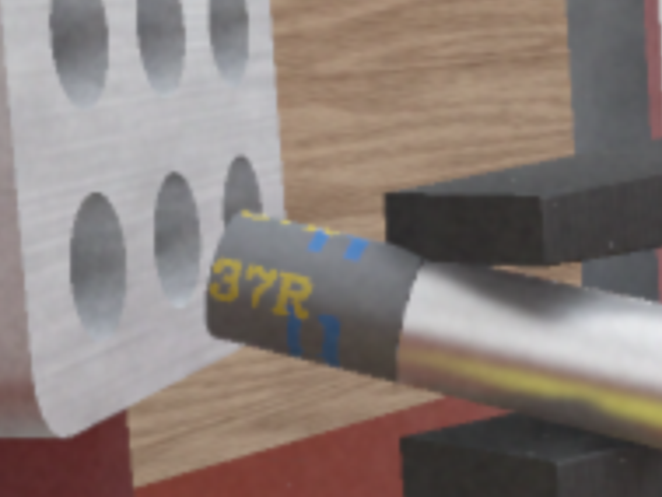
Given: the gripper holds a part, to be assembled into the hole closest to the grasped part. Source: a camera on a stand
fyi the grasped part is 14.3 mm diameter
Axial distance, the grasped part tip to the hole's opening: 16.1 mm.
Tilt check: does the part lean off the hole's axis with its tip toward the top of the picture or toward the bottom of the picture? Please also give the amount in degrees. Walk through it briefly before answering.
Tip at (225, 273)
30 mm back along its center line: (497, 337)
If it were straight, that would be at (501, 264)
The difference has a component of 73.8 px toward the bottom of the picture
At about 9.63 px/mm, that's 73.8 / 9.63 = 7.7 mm
Its tail end leans asin(7.7 / 30) = 15° that way, so its tip points toward the top of the picture
Final answer: up, 15°
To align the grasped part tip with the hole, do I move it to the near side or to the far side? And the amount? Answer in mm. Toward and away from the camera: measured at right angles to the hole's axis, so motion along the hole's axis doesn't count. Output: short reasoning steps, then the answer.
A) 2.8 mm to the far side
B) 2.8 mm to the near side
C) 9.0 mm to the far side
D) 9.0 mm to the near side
Tip at (225, 273), hole at (99, 266)
Gap along the axis ≈ 16.1 mm
Pushed straight in, it lands at (90, 278)
Its miss has a component of 9.3 px to the near side
Scale that way ≈ 3.38 px/mm
Offset = 9.3 / 3.38 = 2.8 mm
Final answer: A
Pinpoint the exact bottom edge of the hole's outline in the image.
(101, 341)
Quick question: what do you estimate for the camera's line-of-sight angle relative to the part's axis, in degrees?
74°
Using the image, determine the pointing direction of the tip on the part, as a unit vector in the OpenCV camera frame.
[-0.90, -0.22, 0.37]
